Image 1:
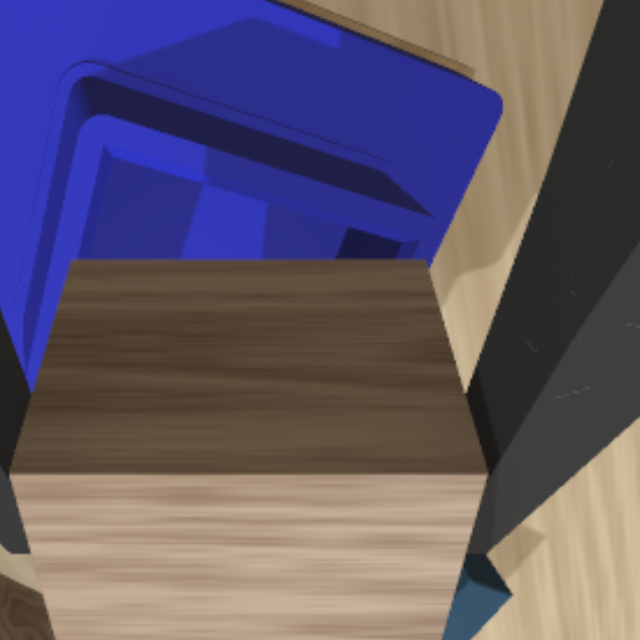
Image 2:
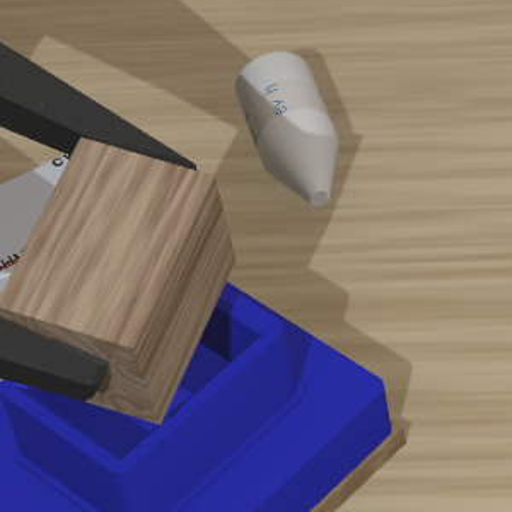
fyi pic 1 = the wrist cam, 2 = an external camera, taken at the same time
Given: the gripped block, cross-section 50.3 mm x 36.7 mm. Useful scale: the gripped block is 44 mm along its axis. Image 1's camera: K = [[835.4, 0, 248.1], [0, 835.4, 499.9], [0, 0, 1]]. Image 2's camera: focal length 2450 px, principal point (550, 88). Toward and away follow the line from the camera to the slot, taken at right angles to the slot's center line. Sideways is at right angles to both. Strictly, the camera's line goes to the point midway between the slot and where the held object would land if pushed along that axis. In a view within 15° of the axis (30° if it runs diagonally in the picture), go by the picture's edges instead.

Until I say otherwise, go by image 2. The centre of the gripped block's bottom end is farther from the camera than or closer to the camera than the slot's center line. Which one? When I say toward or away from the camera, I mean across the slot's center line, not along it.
Closer

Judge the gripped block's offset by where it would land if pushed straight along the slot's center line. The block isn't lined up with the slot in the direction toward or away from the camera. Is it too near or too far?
Too near

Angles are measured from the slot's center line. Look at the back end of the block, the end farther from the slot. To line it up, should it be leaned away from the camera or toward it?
Away

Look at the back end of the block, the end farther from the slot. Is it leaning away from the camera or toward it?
Toward it

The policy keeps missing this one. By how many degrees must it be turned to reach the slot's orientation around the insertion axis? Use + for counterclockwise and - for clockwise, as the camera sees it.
-20°

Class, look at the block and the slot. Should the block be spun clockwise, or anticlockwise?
clockwise
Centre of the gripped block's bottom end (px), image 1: (248, 364)
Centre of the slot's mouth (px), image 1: (233, 312)
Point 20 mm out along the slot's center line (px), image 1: (259, 368)
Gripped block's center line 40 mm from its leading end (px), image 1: (248, 557)
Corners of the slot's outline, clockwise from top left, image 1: (114, 160), (406, 246), (324, 428), (61, 377)
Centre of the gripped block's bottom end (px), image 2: (134, 321)
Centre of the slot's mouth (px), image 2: (141, 356)
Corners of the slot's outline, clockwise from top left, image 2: (23, 384), (162, 268), (258, 329), (120, 451)
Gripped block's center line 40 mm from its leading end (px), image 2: (109, 248)
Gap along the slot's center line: 16 mm
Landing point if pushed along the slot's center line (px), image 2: (145, 360)
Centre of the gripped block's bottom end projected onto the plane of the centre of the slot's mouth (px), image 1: (228, 320)
